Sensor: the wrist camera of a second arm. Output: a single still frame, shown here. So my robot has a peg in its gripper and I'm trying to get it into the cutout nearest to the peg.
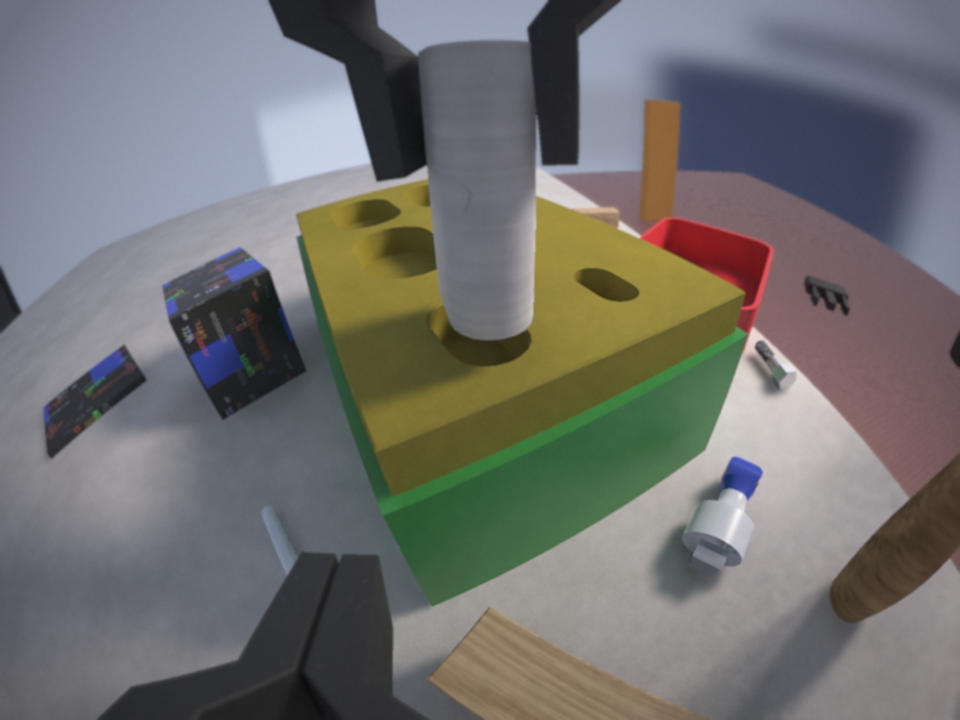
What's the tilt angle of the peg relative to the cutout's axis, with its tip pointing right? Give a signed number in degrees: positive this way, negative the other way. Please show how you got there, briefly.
Tip at [483, 300]
50 mm back along its center line: [473, 96]
If it were straight, that would be at [463, 97]
The difference has a component of 10.3 px right
At about 4.84 px/mm, that's 10.3 / 4.84 = 2.1 mm
Its tail end leans asin(2.1 / 50) = 2° that way, so its tip points left
Final answer: -2
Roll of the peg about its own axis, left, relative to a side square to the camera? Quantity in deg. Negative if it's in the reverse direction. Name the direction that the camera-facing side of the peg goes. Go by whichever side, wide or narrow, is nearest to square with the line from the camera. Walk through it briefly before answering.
Across its tip, its midline runs from [444, 306] to [520, 294]
Square to the camera, that would run from [443, 302] to [522, 298]
So it's rolled about 13° right
Final answer: -13
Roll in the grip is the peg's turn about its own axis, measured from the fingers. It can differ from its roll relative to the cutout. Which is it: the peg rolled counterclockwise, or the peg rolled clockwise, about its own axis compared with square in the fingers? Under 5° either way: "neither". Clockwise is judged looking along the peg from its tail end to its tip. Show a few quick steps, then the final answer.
Across its tip, its midline runs from [444, 306] to [520, 294]
Square in the fingers, that would run from [445, 297] to [522, 303]
So it's rolled about 27° counterclockwise
Final answer: counterclockwise
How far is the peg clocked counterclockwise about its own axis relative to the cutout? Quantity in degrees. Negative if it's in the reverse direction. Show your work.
Across its tip, its midline runs from [444, 306] to [520, 294]
Matched to the cutout, that would run from [446, 311] to [516, 290]
So it's rolled about 13° clockwise
Final answer: -13
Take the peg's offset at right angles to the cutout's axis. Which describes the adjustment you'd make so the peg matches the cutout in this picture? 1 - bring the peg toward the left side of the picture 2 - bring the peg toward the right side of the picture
1
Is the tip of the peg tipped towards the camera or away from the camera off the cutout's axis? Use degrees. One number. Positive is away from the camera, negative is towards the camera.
2
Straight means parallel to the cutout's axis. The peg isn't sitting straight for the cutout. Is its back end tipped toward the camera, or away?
Toward
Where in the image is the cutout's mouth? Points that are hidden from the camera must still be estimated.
[476, 326]
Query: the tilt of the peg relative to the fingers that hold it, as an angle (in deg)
6
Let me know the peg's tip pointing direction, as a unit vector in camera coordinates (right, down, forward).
[0.04, 0.78, 0.63]
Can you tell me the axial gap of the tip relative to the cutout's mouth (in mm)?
8.6
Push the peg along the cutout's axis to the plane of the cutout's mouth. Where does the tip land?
[485, 328]
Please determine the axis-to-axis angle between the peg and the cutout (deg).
3
